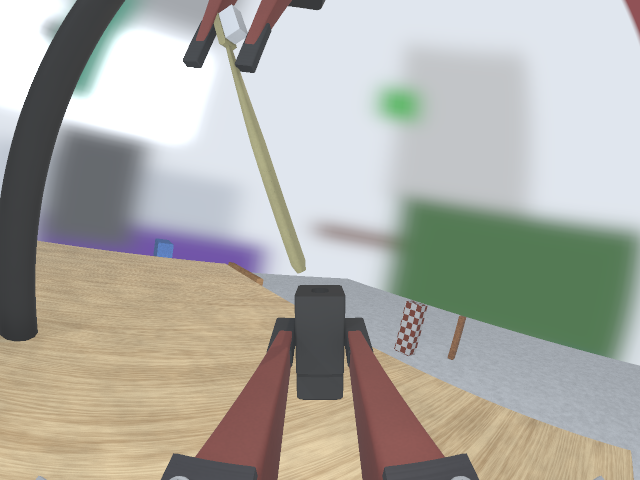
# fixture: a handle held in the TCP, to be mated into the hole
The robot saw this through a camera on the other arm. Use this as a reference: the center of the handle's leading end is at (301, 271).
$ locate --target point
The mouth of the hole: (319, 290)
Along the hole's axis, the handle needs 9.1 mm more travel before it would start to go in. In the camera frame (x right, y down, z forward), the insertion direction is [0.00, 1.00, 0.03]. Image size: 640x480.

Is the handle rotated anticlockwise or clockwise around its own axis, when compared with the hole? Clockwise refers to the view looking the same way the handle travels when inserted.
Clockwise

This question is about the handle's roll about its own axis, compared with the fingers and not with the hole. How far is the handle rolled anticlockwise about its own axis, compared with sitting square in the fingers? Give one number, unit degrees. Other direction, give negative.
-20

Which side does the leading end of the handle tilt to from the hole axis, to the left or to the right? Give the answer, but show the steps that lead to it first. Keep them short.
Leading end at (301, 271)
50 mm back along its center line: (265, 165)
If it were straight, that would be at (301, 158)
The difference has a component of 36.6 px to the left
At about 2.24 px/mm, that's 36.6 / 2.24 = 16.3 mm
Its back end leans asin(16.3 / 50) = 19° that way, so its leading end points to the right
Final answer: Right
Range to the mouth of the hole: 13.3 cm
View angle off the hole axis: 78 degrees
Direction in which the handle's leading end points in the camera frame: [0.33, 0.94, 0.02]
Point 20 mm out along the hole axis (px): (319, 246)
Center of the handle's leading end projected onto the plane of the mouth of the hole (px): (301, 292)
